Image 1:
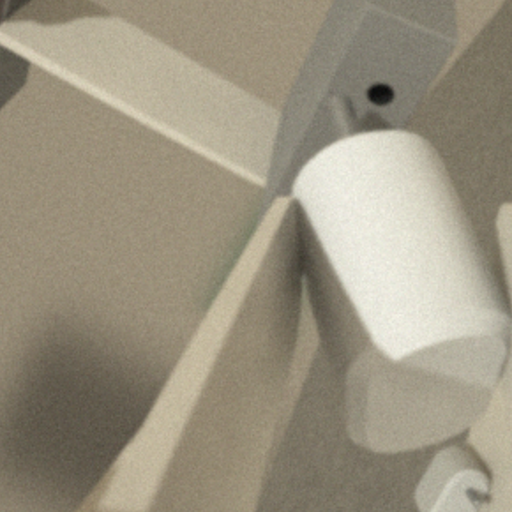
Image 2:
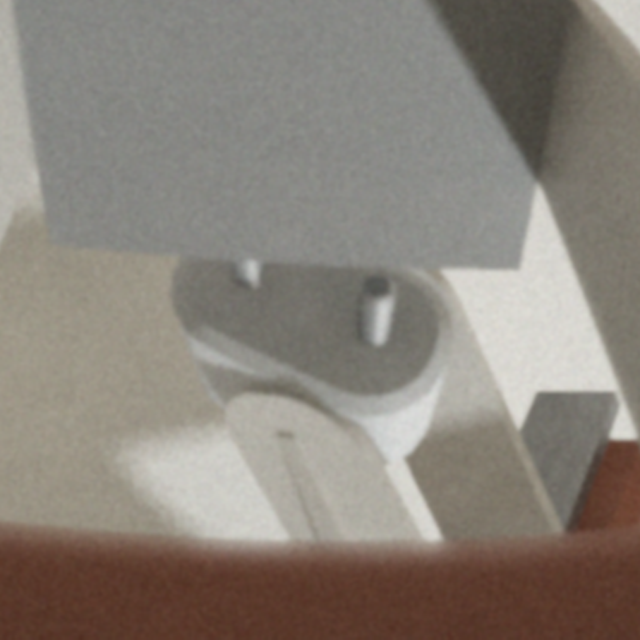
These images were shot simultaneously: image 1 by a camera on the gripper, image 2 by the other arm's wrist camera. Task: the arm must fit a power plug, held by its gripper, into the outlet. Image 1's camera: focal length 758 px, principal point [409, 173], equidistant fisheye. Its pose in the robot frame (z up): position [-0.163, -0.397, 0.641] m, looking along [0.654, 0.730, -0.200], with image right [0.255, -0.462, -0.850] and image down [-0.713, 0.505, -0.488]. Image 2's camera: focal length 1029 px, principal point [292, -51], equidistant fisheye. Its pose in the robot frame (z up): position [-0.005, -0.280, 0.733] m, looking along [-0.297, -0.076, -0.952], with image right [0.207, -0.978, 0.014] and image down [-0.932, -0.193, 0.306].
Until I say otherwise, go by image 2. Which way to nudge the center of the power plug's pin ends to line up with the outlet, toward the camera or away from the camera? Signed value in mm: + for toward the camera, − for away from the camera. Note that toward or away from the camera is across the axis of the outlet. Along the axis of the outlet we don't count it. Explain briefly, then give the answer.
Image 2: tip at [307, 255], outlet at [312, 214]
Image 1: tip at [338, 142], outlet at [358, 132]
Let g be the gap along the axis, d the offset away from image 2's camera, and s the offset to the right in image 2
s ≈ -0.4 mm
In image 2 it looks 5.2 mm out along the axis: 0.74 g - 0.67 d = 5.2
In image 1 it looks -3.3 mm across the axis (right is positive): 0.93 d + 0.36 s = -3.3
Solving: g = 4.0 mm, d = -3.4 mm
=> -3.4
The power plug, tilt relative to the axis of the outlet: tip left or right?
Left
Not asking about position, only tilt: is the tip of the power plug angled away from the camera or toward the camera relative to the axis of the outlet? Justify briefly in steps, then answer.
Tip at [307, 255]
50 mm back along its center line: [313, 382]
If it were straight, that would be at [300, 475]
The difference has a component of 83.1 px away from the camera
At about 4.89 px/mm, that's 83.1 / 4.89 = 17.0 mm
Its back end leans asin(17.0 / 50) = 20° that way, so its tip points toward the camera
=> Toward
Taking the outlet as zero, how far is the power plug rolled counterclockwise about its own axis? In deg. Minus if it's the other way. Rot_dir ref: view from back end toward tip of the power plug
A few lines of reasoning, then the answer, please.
Across its tip, its midline runs from [225, 218] to [393, 293]
Matched to the outlet, that would run from [214, 251] to [401, 258]
So it's rolled about 24° counterclockwise
=> 24
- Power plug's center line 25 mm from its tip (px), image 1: [379, 257]
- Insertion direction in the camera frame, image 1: [0.01, -0.67, 0.74]
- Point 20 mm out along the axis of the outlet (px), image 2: [308, 321]
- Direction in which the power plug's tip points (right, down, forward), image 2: [-0.03, -0.67, -0.74]
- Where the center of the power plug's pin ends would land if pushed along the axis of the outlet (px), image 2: [308, 232]
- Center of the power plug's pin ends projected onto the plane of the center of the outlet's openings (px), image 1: [340, 127]
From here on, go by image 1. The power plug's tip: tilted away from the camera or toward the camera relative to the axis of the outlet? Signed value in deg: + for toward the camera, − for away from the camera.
5
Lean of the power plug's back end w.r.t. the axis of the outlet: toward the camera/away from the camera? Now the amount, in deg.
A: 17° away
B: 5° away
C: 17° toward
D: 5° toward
B
